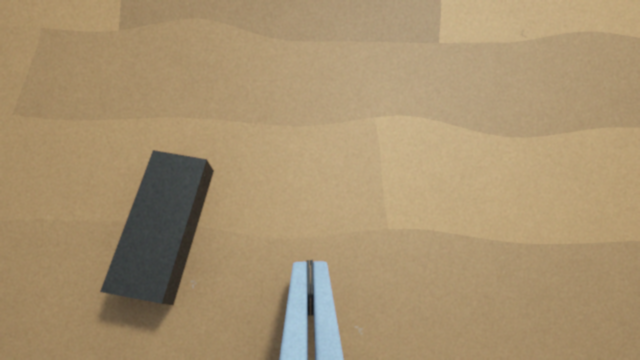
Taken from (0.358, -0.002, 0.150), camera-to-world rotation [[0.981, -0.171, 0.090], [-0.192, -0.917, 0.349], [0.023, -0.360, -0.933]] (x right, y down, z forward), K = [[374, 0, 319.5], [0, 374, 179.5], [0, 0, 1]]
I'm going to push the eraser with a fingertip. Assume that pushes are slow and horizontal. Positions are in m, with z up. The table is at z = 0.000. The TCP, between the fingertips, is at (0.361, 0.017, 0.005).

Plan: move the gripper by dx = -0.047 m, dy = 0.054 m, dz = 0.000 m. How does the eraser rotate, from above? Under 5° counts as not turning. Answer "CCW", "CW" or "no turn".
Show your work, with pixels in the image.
The push goes from (310, 270) to (175, 161).
In the image, it goes mostly left.
The center of mass is at (162, 225).
The push's line passes above the center of mass.
Pushing left, above the center of mass, turns it counterclockwise.
Answer: CCW
